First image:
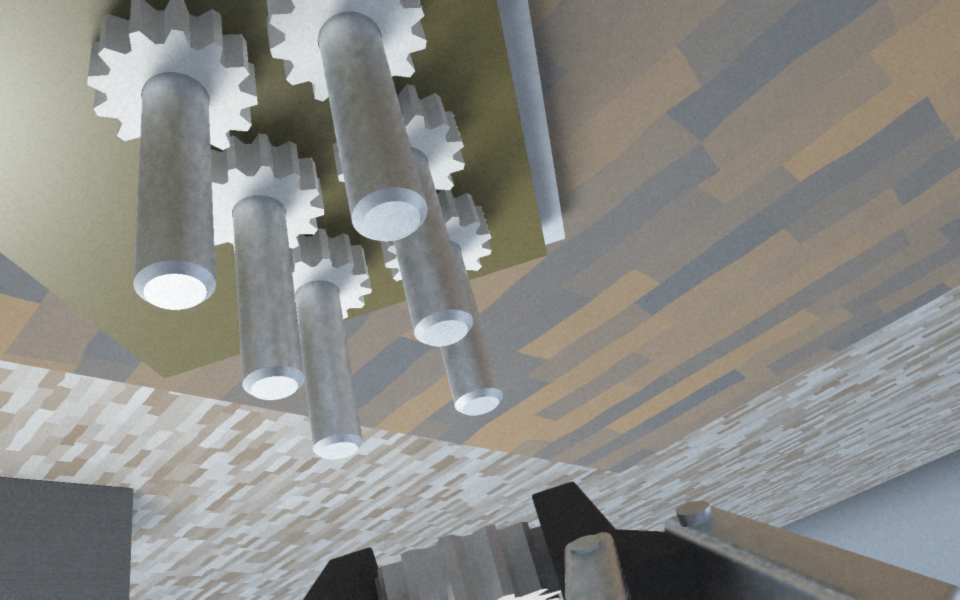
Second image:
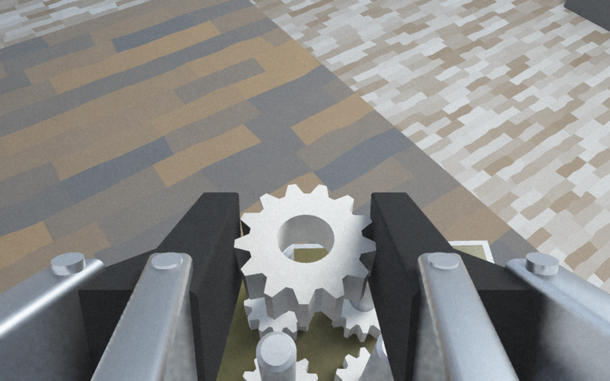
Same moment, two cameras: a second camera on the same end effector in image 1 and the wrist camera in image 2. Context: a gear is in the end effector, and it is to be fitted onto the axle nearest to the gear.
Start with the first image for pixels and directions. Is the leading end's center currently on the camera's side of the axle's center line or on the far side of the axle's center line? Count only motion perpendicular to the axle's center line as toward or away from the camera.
far side
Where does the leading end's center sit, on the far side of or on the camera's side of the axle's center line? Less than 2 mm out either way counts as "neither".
far side
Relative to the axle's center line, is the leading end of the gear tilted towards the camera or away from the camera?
towards
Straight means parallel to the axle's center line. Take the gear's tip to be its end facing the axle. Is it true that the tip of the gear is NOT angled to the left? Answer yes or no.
no
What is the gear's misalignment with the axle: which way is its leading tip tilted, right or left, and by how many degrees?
Left, 2 degrees
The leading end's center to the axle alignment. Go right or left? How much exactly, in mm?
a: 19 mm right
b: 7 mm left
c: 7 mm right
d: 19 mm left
c
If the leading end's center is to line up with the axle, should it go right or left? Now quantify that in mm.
7 mm right
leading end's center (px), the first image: [459, 555]
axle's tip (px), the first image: [445, 333]
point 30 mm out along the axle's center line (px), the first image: [479, 465]
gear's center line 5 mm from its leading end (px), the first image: [466, 583]
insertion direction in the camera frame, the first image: [-0.24, -0.79, 0.56]
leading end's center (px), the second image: [305, 263]
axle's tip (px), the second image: [276, 349]
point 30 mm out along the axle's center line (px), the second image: [272, 313]
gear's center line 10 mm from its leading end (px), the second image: [305, 241]
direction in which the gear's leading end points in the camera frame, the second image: [0.00, 0.63, 0.77]
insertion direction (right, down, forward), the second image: [-0.02, 0.60, 0.80]
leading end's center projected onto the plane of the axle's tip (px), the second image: [302, 325]
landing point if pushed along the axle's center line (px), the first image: [416, 361]
